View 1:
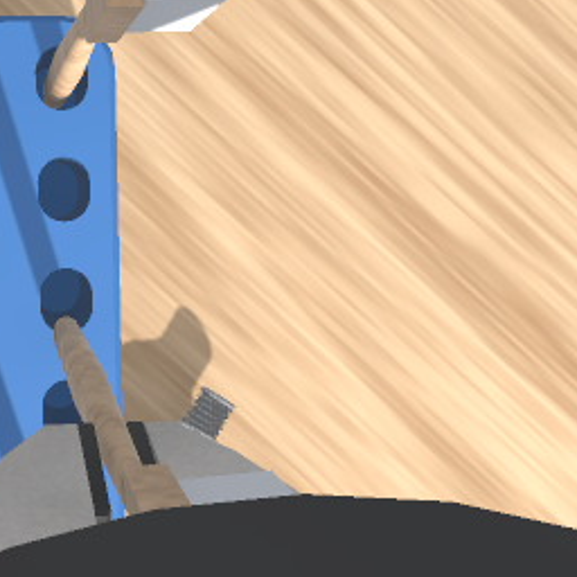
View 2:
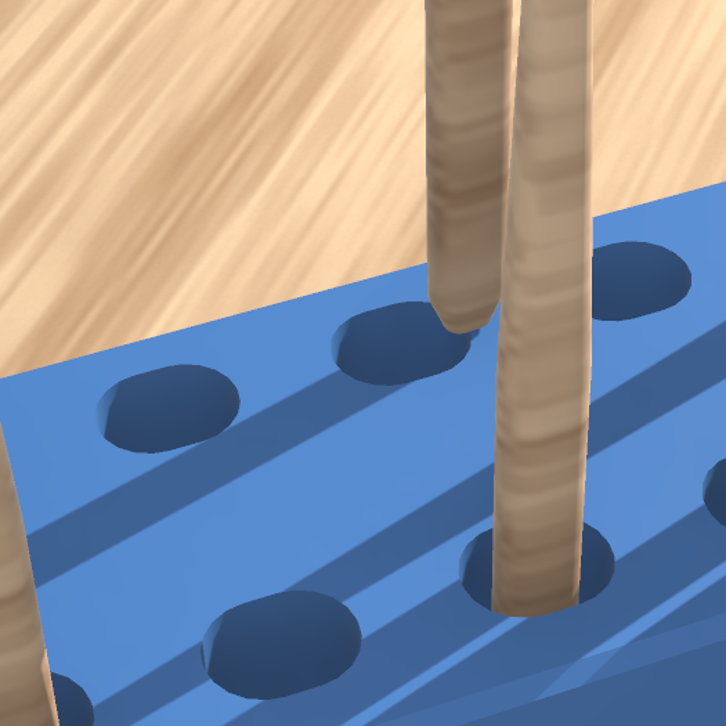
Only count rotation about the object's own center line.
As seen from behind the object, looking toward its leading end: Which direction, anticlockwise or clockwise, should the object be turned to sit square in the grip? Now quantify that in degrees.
4 deg clockwise
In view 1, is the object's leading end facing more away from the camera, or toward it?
away
